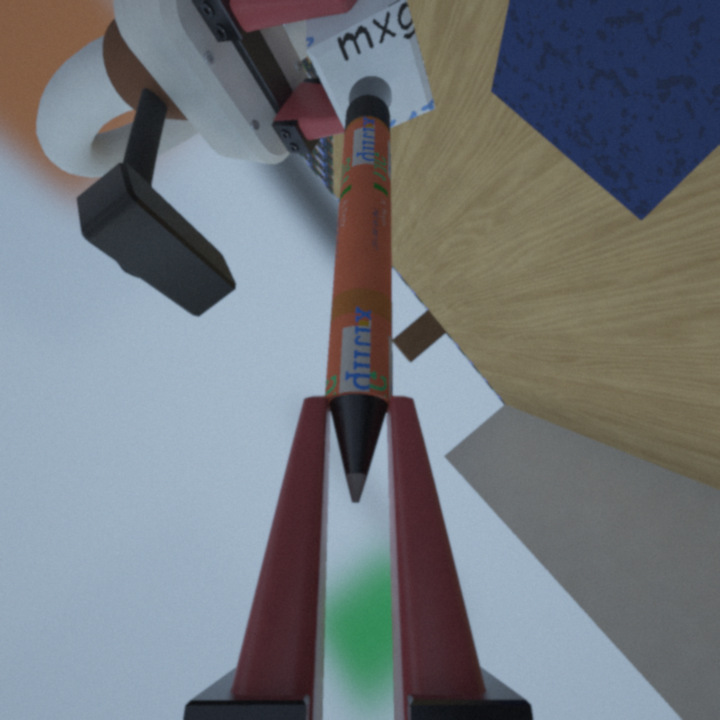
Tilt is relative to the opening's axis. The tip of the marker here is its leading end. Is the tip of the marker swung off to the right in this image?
Yes.
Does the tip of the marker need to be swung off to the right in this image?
No.
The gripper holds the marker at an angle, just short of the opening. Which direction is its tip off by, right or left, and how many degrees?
Right, 5 degrees
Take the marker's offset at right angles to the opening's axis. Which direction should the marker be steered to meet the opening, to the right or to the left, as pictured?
It should be steered to the right.
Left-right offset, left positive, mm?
1.7 mm
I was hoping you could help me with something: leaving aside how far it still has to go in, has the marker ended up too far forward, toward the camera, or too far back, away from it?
forward
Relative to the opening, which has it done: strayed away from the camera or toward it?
toward
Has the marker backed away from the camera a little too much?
No
